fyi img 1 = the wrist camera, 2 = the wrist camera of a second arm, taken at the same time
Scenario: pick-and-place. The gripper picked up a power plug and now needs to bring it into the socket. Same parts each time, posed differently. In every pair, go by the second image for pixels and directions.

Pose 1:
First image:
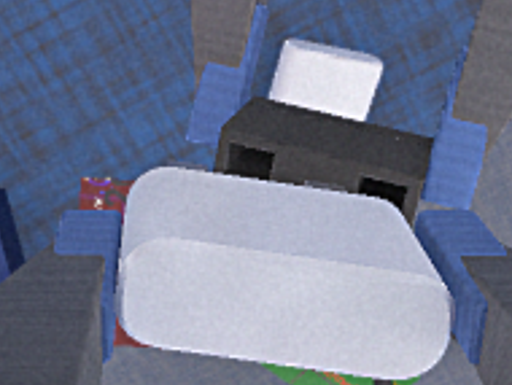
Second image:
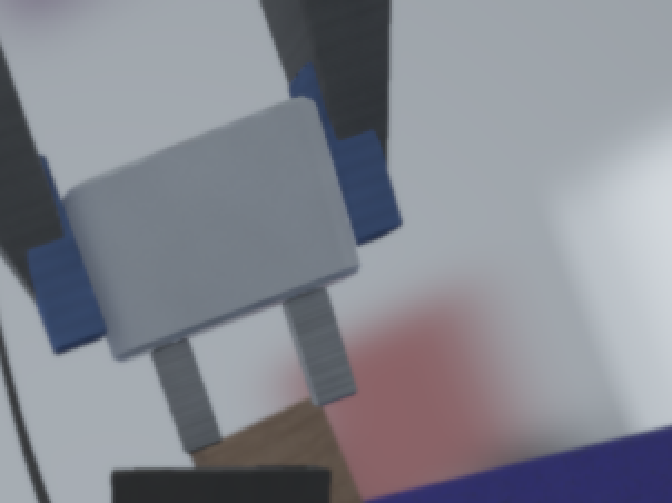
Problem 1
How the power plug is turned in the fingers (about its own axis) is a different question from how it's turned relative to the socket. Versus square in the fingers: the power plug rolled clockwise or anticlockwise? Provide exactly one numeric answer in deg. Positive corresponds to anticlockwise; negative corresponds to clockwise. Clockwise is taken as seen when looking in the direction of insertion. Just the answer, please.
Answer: -9
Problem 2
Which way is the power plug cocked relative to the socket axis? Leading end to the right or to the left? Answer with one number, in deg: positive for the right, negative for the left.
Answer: 18
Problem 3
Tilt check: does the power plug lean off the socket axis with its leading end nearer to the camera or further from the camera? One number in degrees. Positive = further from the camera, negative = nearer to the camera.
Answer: 4
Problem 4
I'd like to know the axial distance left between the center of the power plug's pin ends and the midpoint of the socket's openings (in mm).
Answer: 6.7

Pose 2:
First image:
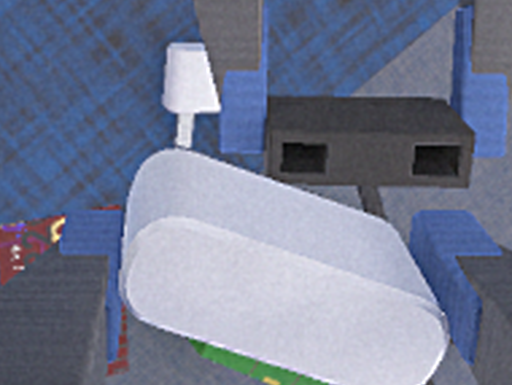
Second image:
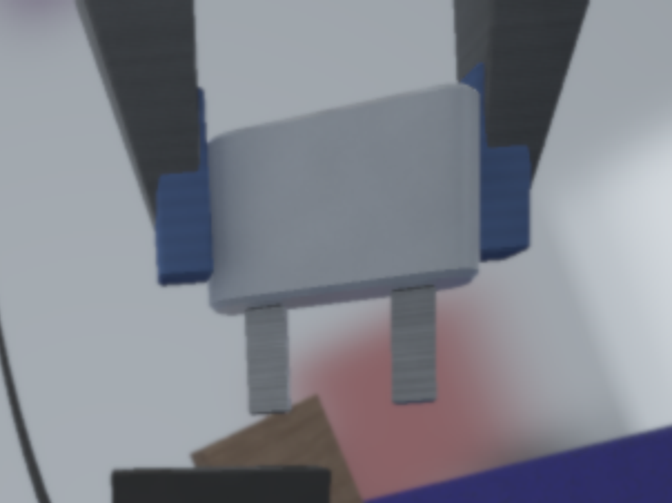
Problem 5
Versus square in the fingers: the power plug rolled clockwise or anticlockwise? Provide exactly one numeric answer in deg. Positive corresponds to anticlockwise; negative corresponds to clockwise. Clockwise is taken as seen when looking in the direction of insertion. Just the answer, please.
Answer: -20
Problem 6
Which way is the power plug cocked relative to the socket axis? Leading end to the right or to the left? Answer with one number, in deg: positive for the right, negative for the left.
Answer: 3
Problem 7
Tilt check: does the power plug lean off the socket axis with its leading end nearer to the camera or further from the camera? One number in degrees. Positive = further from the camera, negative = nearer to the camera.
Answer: 0
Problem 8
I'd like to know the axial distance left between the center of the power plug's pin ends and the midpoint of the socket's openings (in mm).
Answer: 8.9

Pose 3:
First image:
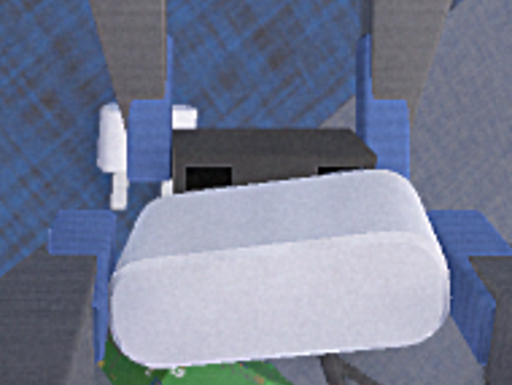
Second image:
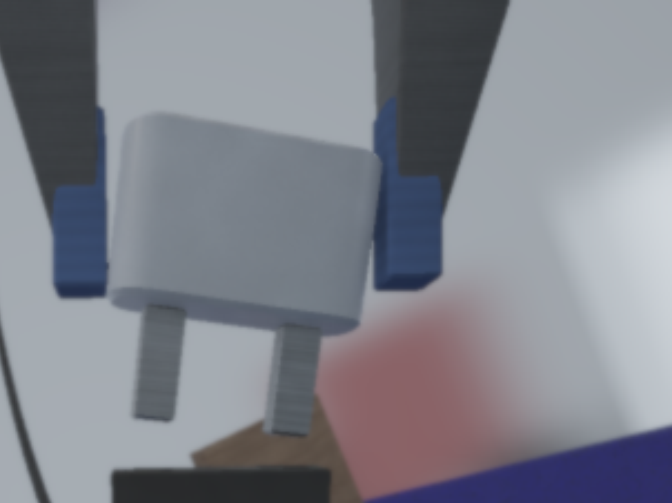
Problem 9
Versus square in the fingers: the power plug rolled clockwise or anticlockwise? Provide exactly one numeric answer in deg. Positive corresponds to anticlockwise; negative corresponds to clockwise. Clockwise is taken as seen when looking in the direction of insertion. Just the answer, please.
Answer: 10
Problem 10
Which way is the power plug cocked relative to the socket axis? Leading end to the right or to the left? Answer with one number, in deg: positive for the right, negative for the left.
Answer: -7
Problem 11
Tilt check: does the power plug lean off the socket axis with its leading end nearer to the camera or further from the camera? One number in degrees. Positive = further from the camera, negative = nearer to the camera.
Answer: -4
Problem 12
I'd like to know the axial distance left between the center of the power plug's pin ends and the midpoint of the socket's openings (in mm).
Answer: 6.3

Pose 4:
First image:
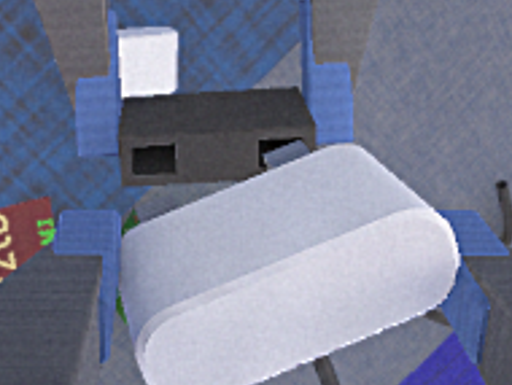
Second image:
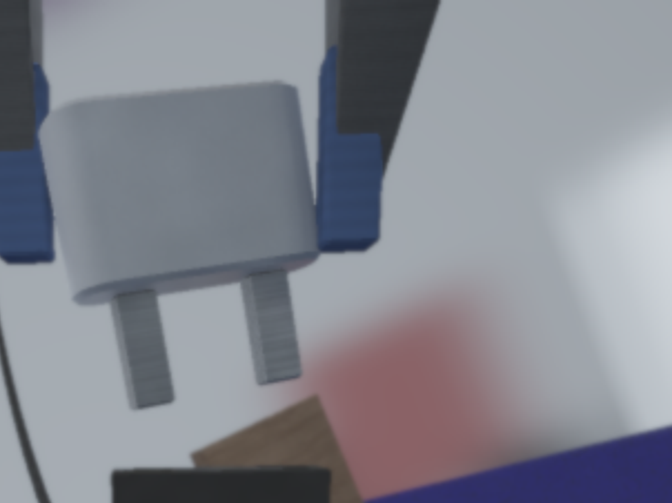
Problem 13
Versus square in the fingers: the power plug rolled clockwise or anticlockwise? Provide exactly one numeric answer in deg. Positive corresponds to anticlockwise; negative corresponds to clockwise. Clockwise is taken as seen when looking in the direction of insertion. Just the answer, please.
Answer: 21
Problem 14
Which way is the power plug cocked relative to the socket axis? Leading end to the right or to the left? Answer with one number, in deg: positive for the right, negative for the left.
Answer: 10
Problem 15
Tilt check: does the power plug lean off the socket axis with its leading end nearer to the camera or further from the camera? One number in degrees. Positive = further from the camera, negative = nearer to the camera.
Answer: 2
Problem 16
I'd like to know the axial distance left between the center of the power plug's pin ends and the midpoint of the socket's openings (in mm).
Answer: 11.7

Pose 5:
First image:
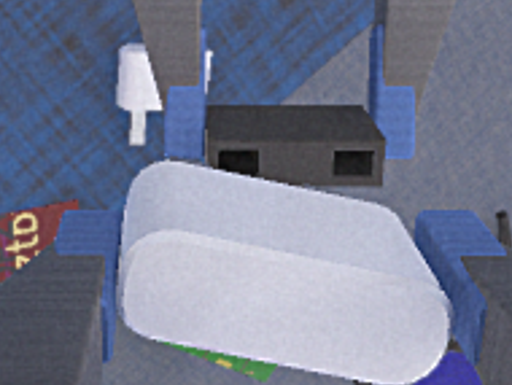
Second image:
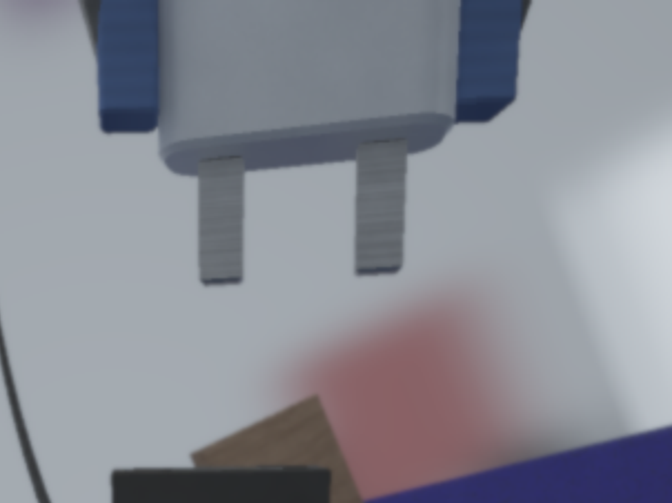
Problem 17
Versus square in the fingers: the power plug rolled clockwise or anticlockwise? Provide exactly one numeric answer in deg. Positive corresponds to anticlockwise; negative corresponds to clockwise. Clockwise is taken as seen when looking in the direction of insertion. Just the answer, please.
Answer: -13
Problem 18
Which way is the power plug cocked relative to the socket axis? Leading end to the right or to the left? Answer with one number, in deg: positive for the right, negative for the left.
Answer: 0
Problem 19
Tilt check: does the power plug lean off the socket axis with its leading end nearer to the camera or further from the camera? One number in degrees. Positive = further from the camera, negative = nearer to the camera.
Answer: 0
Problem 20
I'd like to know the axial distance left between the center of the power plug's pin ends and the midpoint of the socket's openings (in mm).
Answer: 27.7

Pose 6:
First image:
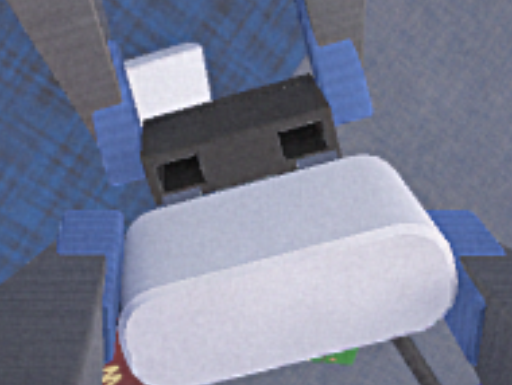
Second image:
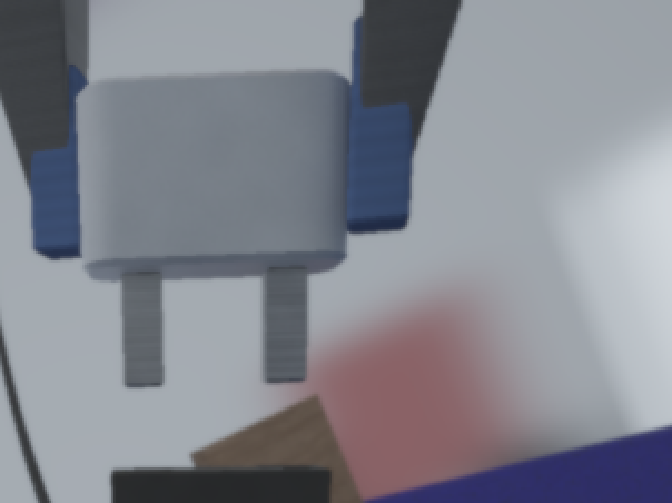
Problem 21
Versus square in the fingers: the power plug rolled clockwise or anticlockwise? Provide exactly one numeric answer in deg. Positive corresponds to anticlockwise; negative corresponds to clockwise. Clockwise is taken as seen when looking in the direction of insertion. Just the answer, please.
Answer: 16
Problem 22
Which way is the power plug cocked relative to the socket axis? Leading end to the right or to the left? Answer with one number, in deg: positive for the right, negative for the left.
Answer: 1
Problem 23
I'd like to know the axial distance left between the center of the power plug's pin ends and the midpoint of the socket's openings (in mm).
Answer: 13.1
